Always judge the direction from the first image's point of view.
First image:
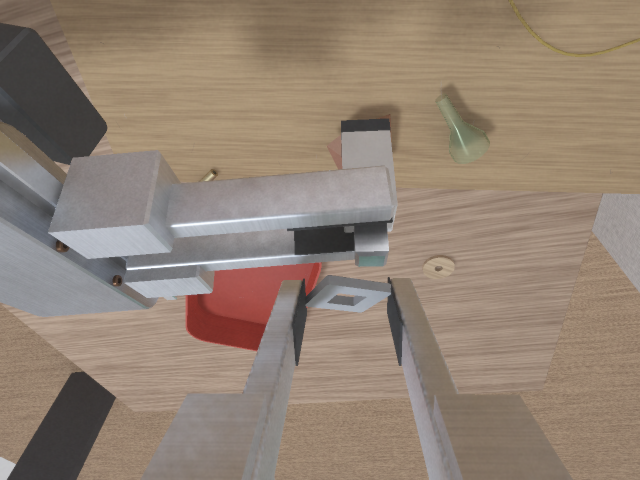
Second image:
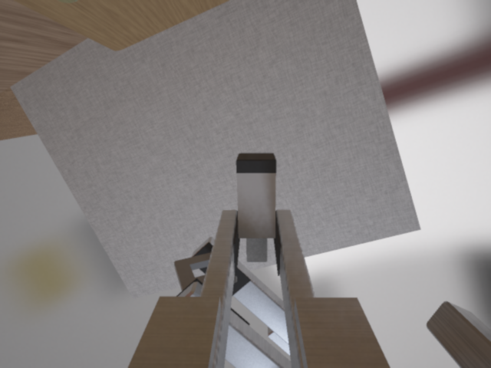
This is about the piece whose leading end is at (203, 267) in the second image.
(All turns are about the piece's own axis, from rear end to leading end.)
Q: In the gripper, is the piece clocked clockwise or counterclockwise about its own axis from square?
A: clockwise
